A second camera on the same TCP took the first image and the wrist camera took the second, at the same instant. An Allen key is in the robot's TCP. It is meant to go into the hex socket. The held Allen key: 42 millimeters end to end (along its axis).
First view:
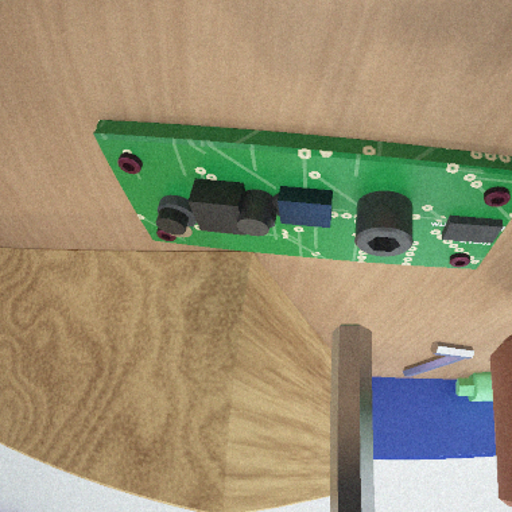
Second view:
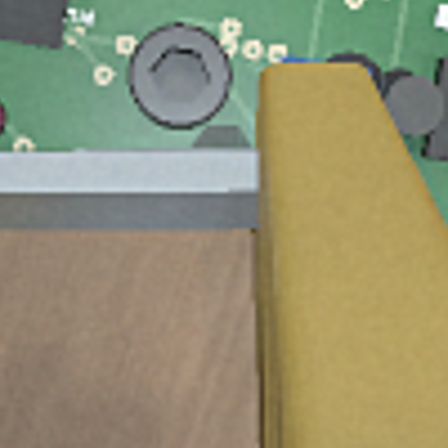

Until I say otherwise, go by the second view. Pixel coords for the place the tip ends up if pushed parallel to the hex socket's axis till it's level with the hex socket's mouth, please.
(219, 154)

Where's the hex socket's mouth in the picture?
(180, 75)

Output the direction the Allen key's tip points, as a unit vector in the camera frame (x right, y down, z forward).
[-0.01, -0.12, 0.99]

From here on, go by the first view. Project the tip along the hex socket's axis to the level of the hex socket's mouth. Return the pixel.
(357, 221)

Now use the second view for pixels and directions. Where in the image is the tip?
(222, 152)

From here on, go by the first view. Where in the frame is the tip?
(351, 329)

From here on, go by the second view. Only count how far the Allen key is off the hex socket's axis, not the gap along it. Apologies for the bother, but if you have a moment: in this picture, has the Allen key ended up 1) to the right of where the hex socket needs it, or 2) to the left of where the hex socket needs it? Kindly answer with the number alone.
1

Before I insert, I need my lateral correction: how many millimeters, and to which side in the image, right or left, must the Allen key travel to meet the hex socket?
3.4 mm, left

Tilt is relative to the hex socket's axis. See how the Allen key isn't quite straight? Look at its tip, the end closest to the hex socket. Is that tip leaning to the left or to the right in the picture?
Right

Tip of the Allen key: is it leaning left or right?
Right.

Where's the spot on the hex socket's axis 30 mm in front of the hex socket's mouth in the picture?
(177, 49)

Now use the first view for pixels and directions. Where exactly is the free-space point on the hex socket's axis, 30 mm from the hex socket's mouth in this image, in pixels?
(381, 448)

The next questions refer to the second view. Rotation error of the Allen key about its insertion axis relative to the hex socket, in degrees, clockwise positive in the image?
-10

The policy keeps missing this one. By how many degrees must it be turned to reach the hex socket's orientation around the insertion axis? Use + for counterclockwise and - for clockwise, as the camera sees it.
-10°

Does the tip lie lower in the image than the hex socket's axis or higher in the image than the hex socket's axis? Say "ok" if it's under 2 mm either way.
Lower

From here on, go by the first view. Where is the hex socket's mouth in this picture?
(383, 244)

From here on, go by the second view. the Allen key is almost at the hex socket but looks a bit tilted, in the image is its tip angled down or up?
its tip is angled up.

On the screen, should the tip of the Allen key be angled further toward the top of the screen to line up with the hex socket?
No
